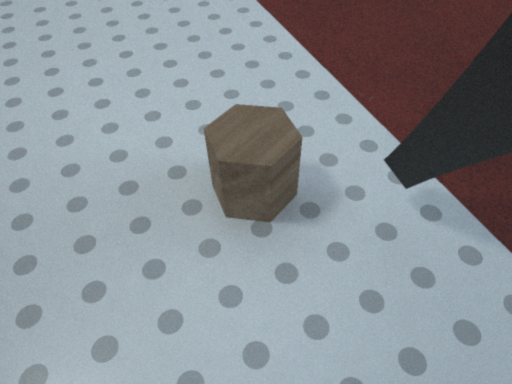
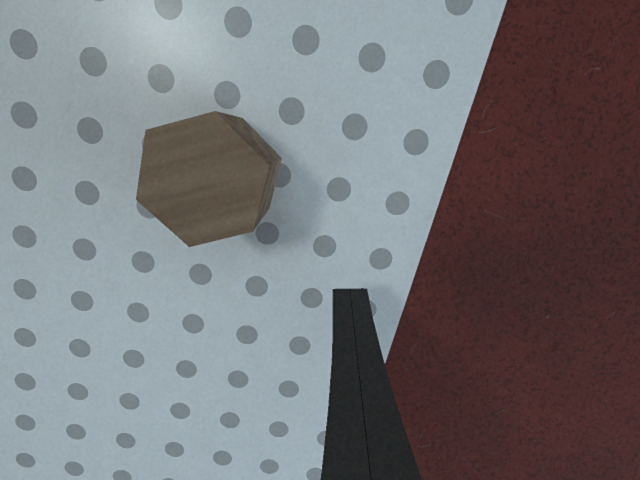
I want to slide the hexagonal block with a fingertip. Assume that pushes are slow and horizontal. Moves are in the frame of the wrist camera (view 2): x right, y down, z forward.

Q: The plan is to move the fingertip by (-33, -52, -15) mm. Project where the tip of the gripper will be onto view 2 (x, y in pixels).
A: (254, 151)

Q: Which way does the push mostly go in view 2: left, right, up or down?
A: up

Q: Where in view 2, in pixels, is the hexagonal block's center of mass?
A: (218, 176)

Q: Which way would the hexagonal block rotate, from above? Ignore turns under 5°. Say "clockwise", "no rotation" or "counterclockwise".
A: counterclockwise

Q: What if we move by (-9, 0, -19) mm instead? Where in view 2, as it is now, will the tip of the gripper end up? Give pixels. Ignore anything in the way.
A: (324, 309)

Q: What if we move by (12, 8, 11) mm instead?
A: (375, 314)

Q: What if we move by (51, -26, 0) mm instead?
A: (483, 230)
